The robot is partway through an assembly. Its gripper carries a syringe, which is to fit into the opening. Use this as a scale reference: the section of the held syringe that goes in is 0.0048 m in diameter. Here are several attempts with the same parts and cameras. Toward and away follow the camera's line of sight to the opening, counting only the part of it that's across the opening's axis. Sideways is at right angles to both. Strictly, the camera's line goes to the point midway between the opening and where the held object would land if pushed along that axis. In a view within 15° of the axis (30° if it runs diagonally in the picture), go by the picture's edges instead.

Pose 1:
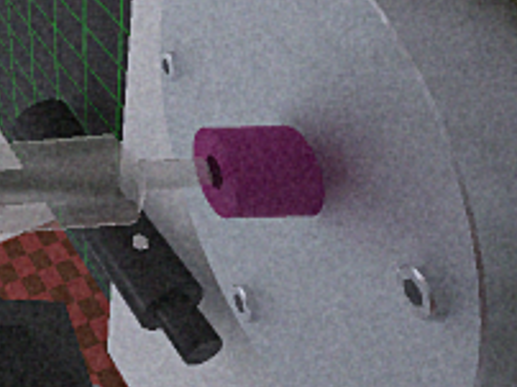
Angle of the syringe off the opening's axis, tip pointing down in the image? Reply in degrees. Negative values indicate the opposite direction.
-3
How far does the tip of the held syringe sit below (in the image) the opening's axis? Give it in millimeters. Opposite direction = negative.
-0.2

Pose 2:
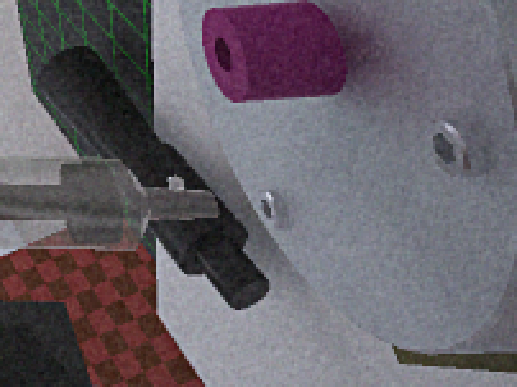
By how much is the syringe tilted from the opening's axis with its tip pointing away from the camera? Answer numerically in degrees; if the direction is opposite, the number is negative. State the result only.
4
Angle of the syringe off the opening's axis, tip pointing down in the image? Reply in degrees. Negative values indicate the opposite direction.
4
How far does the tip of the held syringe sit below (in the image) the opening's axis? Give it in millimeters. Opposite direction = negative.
20.9

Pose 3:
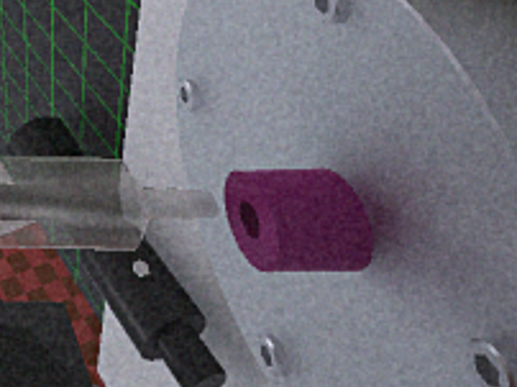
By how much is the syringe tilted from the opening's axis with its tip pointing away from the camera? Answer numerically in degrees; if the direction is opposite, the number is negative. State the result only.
-1
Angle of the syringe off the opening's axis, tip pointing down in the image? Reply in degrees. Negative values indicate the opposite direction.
2
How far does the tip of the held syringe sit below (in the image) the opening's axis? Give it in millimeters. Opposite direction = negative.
-2.3

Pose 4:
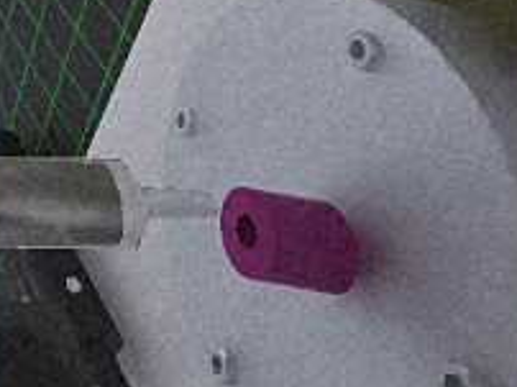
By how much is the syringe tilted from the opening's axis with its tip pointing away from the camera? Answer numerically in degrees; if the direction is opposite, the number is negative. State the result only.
-8
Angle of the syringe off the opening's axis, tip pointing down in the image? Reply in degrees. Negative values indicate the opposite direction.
-9
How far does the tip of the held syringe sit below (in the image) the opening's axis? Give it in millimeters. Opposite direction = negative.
-3.2

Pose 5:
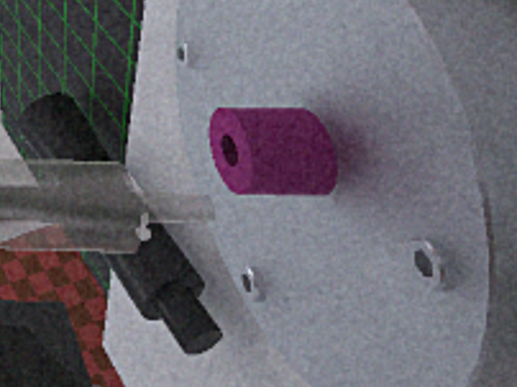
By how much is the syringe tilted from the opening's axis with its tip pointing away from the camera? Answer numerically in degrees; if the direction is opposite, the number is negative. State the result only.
1
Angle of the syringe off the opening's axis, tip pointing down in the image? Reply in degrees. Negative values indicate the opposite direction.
0
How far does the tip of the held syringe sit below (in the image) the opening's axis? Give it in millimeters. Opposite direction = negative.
8.7

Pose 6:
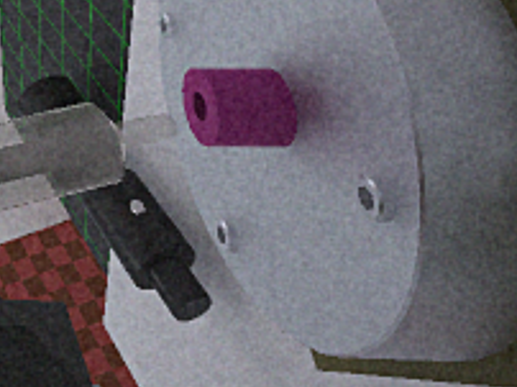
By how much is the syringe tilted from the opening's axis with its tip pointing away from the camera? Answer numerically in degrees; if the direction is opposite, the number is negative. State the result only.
9
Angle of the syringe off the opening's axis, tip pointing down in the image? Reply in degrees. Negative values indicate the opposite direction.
-12
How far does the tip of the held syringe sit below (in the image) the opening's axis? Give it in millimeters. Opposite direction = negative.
3.1

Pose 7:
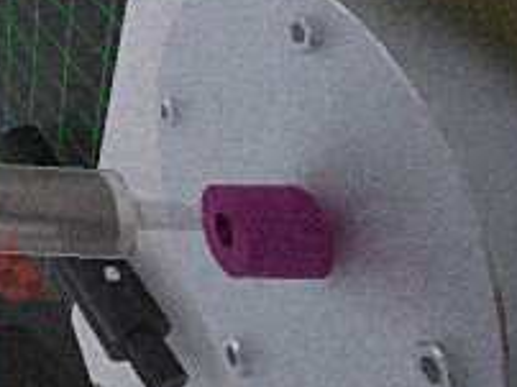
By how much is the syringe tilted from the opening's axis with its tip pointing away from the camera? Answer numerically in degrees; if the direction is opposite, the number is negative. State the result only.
2
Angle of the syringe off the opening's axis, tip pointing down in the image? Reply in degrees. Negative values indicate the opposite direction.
2
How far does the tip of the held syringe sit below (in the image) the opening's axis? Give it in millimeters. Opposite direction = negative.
-1.7

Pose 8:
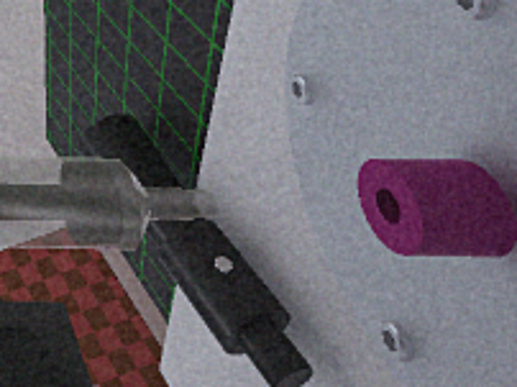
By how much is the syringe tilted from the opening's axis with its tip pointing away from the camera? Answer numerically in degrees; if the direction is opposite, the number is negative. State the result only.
0
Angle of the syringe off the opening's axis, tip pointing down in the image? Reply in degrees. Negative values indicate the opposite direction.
0
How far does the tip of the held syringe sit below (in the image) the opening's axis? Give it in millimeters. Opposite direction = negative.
0.0
